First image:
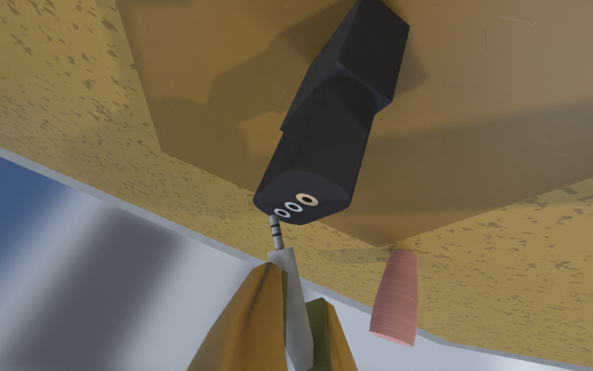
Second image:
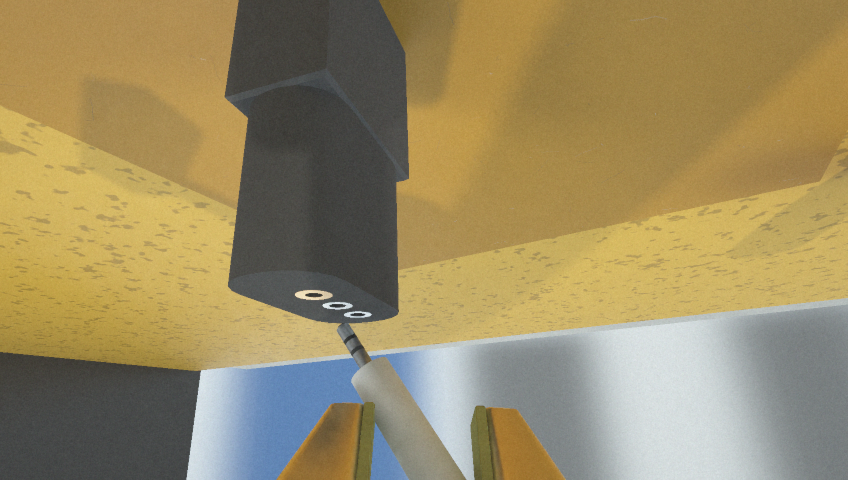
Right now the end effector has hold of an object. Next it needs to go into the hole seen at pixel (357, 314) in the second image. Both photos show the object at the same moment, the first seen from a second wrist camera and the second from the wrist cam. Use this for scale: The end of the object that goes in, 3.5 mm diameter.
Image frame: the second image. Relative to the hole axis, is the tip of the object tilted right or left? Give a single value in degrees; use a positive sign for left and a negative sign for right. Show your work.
Tip at [341, 326]
30 mm back along its center line: [405, 428]
If it were straight, that would be at [338, 455]
The difference has a component of 65.7 px right
At about 4.44 px/mm, that's 65.7 / 4.44 = 14.8 mm
Its rear end leans asin(14.8 / 30) = 30° that way, so its tip points left
Answer: 30
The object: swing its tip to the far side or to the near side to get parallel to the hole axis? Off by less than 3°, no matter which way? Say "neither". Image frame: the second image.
Near side
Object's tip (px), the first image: [272, 214]
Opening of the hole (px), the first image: [282, 213]
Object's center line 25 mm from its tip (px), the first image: [286, 279]
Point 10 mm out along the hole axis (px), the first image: [273, 235]
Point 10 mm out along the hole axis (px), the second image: [357, 354]
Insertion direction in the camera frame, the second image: [-0.04, -0.93, 0.37]
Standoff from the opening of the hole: 2.8 mm
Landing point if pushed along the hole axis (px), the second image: [342, 315]
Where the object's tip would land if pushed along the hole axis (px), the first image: [275, 208]
